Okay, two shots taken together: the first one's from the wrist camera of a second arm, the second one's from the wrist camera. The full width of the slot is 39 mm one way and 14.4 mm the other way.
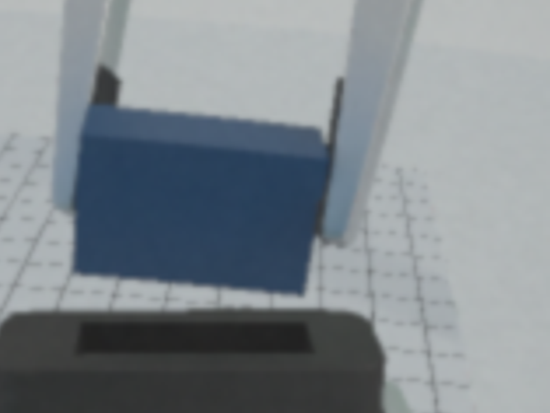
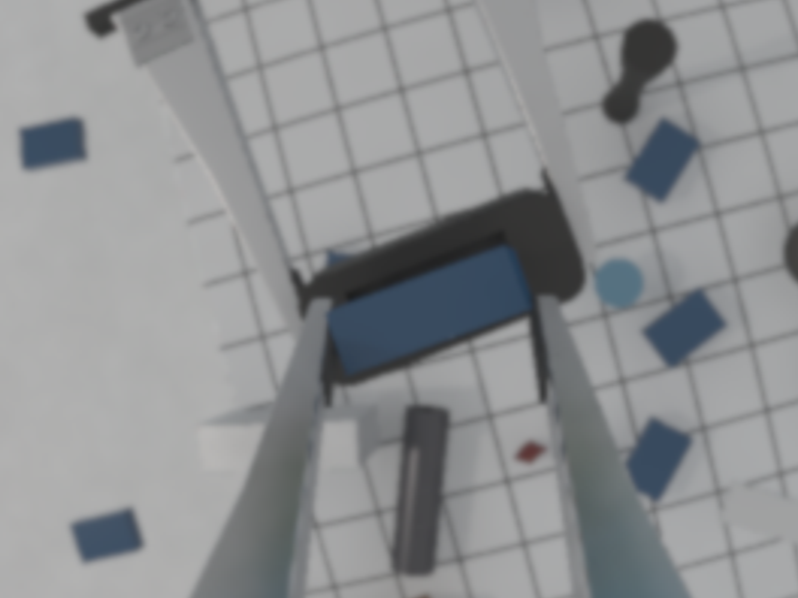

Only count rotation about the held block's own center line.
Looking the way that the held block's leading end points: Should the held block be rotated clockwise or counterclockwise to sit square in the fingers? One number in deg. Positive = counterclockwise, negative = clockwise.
-19
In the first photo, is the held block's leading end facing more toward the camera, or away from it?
Away
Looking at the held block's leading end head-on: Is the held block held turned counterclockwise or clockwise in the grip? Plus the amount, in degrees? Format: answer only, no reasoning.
19 degrees clockwise
